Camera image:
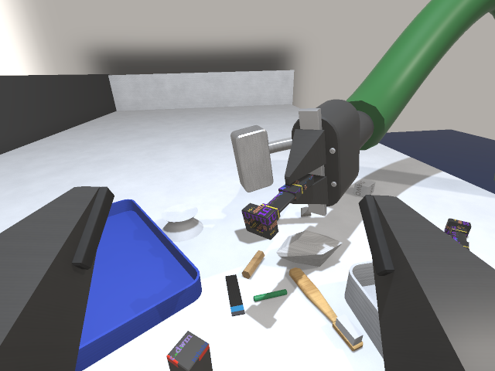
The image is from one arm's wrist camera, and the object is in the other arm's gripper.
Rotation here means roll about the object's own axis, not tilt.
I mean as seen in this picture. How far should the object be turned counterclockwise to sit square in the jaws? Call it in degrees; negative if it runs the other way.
0
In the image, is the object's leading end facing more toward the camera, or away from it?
Toward
